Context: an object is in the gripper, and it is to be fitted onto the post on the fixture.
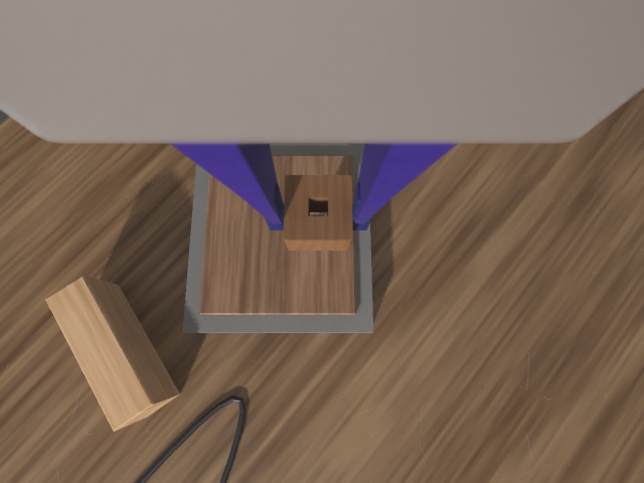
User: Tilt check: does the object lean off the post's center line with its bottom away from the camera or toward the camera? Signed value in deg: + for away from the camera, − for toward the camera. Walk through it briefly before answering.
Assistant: Bottom at (318, 220)
10 mm back along its center line: (318, 213)
If it were straight, that would be at (318, 213)
The difference has a component of 0.2 px away from the camera
At about 2.26 px/mm, that's 0.2 / 2.26 = 0.1 mm
Its top leans asin(0.1 / 10) = 1° that way, so its bottom points toward the camera
=> -1
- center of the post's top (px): (318, 221)
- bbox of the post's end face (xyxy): [312, 215, 324, 227]
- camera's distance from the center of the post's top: 18.0 cm
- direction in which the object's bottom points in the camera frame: [0.00, 0.25, 0.97]
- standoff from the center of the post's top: 1.5 mm
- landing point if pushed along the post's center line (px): (318, 221)
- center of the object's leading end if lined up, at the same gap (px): (318, 220)
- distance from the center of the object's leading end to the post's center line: 0.2 mm
